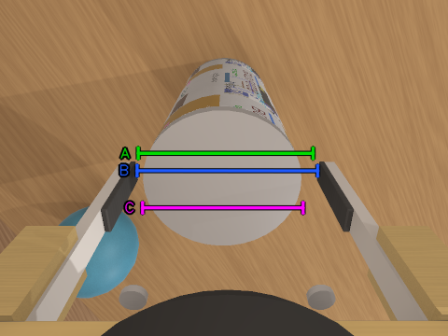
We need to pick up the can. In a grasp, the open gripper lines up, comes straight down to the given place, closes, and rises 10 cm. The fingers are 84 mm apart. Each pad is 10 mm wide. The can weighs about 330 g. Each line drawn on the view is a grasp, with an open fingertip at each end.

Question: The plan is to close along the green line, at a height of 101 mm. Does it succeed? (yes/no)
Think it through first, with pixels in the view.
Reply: Open fingertips: (138, 153) and (313, 153)
Way in: clear.
The fingers overlap it by 21 mm from their tips.
Width at the pads: 65 mm
Once gripped, the pads press on it head-on.
Weight: about 330 g
Center of mass: (224, 128), 4 mm horizontally from the middle of where it's gripped
The pads can hold that.
Answer: yes
